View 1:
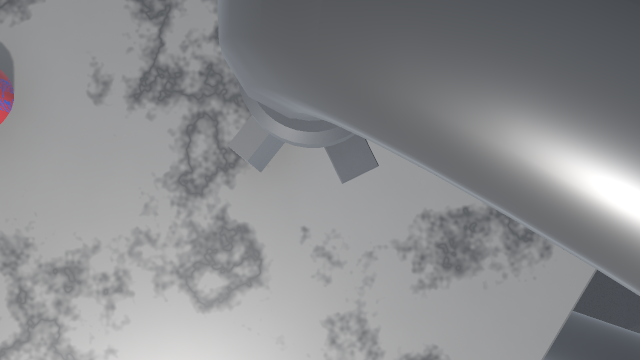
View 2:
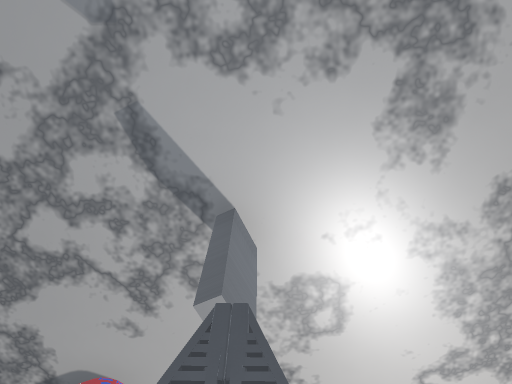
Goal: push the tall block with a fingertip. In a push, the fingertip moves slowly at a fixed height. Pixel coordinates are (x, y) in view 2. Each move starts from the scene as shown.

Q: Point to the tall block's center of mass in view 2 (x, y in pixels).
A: (232, 270)

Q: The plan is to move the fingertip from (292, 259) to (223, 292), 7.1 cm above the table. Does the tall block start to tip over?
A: Yes.

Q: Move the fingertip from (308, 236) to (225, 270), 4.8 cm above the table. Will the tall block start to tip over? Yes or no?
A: Yes
